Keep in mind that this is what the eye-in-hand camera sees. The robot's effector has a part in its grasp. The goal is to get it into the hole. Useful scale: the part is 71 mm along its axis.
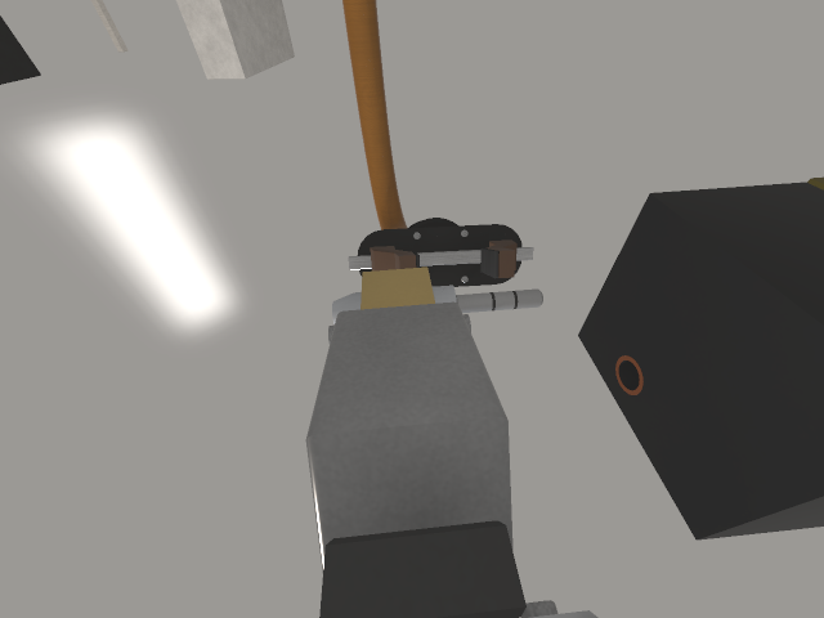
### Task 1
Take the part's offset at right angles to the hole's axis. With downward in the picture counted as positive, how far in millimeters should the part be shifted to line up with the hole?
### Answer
+23 mm
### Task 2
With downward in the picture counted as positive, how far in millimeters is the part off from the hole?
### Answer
-23 mm
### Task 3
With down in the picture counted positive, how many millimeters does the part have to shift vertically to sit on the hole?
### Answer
23 mm
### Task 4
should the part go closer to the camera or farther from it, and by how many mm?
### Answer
closer to the camera, 37 mm
